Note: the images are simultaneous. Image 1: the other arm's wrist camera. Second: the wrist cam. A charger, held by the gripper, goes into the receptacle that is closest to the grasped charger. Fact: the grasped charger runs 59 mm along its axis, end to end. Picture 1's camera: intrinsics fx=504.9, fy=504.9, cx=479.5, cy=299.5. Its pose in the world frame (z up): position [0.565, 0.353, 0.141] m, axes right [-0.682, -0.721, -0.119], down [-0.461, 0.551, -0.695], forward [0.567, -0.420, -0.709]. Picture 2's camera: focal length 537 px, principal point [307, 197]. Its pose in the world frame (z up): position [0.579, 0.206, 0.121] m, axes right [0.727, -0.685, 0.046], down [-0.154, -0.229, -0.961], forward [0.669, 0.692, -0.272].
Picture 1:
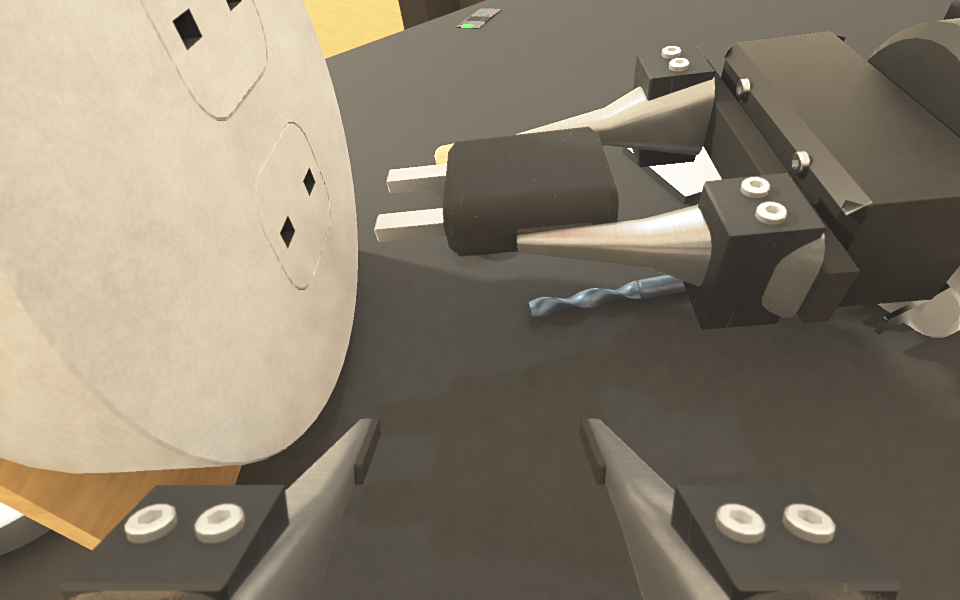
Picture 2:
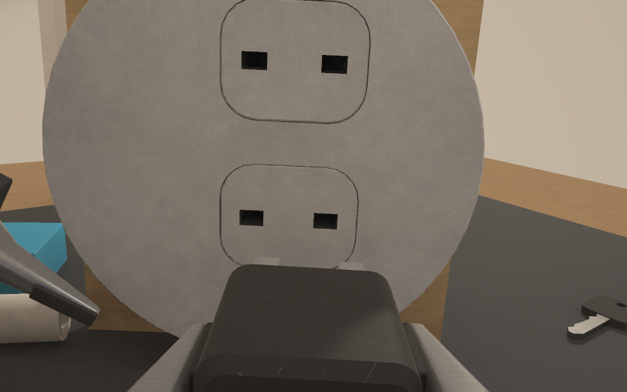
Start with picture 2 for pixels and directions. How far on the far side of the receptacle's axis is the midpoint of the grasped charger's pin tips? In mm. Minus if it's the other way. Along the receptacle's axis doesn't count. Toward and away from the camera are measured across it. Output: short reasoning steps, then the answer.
Picture 2: tip at [308, 266], receptacle at [288, 219]
Picture 1: tip at [383, 203], receptacle at [299, 205]
Let g be the gap along the axis, d the offset away from picture 2's camera, and s the offset to the right in picture 2
s ≈ 6.4 mm
In picture 2 it looks 11.6 mm out along the axis: 0.31 g + 0.95 d - 0.06 s = 11.6
In picture 1 it looks 21.3 mm out along the axis: 0.92 g + 0.21 d + 0.33 s = 21.3
Solving: g = 19.4 mm, d = 6.3 mm
Answer: 6.3
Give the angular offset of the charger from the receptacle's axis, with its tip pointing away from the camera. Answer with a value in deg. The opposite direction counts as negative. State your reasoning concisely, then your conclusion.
If it were straight, the charger would be seen about 23° from end-on
It's seen about 23° from end-on
Its rear end leans 23 - 23 = 0°
Answer: 0
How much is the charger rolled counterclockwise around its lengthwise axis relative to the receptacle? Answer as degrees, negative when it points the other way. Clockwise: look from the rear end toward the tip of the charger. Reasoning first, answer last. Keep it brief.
Across its tip, its midline runs from [255, 262] to [361, 269]
Matched to the receptacle, that would run from [255, 263] to [362, 268]
So it's rolled about 1° clockwise
Answer: -1
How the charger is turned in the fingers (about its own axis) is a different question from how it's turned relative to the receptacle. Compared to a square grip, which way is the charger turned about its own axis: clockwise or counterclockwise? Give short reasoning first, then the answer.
Across its tip, its midline runs from [255, 262] to [361, 269]
Square in the fingers, that would run from [255, 266] to [362, 266]
So it's rolled about 4° clockwise
Answer: Clockwise
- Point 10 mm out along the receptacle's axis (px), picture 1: [337, 201]
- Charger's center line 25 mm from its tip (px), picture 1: [475, 194]
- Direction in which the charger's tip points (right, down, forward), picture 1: [-0.99, 0.08, 0.09]
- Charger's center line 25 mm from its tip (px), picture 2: [308, 310]
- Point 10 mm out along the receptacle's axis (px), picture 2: [287, 230]
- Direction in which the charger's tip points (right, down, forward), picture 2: [0.01, -0.27, 0.96]
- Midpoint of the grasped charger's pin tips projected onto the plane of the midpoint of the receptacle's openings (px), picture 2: [308, 240]
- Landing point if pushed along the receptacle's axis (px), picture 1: [313, 210]
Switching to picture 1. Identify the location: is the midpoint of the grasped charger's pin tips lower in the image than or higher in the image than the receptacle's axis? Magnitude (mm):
1.8 mm lower
